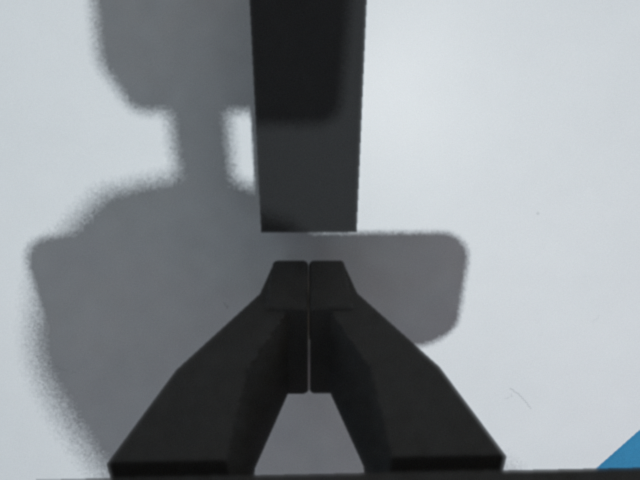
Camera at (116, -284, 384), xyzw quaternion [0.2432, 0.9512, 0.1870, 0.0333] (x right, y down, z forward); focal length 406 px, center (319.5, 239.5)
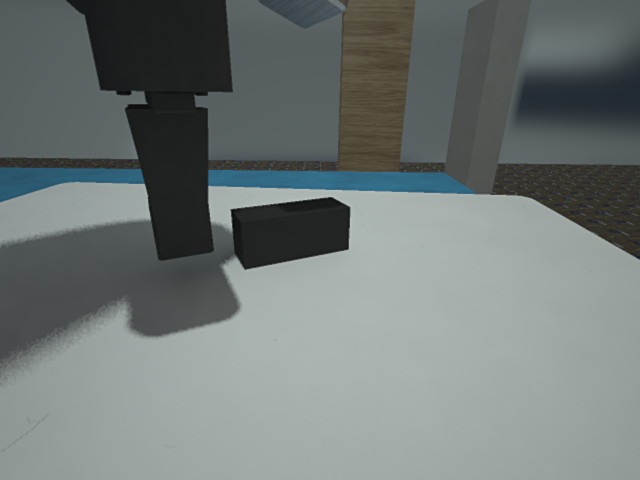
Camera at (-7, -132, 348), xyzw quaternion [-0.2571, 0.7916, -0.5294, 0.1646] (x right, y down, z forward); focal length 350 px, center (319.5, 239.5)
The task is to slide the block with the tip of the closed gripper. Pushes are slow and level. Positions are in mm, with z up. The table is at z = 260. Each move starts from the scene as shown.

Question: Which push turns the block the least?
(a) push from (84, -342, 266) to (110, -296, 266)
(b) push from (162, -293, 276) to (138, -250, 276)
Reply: (a)

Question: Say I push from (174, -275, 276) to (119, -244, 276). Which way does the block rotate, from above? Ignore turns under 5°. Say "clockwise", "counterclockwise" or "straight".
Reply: counterclockwise

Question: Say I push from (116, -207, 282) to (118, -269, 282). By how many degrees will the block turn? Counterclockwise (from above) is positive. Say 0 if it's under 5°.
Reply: -24

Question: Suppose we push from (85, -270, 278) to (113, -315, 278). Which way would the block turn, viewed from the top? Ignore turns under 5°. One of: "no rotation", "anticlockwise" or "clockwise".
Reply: anticlockwise

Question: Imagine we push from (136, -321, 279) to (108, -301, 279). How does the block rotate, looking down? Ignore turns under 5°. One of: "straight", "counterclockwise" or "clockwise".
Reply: clockwise

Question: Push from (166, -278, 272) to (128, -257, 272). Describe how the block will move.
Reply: It slides, and turns counterclockwise by about 40° (seen from above).

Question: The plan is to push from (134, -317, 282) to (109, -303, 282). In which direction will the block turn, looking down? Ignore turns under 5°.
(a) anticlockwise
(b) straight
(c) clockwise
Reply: c

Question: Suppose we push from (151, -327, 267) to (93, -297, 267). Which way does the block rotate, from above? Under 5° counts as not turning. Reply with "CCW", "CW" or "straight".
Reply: CW

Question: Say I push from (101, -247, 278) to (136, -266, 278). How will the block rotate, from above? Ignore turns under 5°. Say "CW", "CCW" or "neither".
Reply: CW
